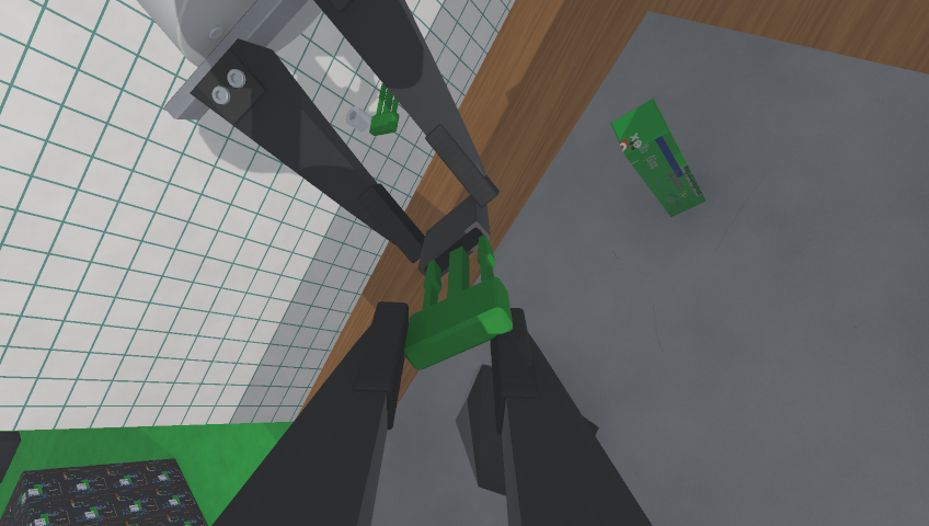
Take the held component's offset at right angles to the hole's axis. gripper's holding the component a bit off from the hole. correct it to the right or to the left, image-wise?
to the left
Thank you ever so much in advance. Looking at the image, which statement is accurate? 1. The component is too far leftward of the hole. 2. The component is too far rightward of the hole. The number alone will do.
2
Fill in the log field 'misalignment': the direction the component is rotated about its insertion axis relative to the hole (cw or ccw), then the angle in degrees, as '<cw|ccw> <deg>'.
cw 12
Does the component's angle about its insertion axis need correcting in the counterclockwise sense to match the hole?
Yes.
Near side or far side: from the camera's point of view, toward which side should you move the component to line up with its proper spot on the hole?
Far side
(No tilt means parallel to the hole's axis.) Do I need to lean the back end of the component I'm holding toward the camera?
Yes.
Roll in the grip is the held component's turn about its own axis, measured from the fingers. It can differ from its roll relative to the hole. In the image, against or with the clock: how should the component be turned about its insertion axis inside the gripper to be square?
with the clock
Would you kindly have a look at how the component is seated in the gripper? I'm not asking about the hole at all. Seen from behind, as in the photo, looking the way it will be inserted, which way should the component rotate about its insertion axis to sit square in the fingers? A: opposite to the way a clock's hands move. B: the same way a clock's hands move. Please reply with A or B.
B
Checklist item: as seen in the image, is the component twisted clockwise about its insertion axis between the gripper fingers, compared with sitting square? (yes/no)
No
